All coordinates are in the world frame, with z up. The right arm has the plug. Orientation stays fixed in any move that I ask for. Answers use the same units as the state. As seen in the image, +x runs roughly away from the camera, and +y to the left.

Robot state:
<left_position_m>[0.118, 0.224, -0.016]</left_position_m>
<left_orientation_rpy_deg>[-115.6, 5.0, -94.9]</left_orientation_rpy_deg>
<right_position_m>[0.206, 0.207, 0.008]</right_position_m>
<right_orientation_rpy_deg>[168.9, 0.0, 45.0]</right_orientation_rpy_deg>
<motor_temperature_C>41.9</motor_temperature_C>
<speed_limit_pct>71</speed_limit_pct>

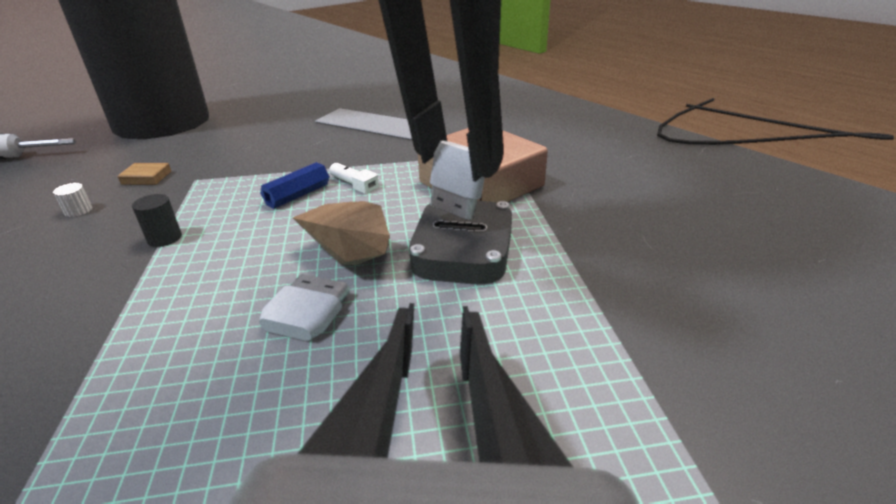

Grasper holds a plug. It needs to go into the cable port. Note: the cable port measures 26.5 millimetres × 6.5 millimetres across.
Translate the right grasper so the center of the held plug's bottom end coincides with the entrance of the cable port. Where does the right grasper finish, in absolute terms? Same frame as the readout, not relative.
[0.205, 0.203, 0.000]
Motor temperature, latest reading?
41.9 C
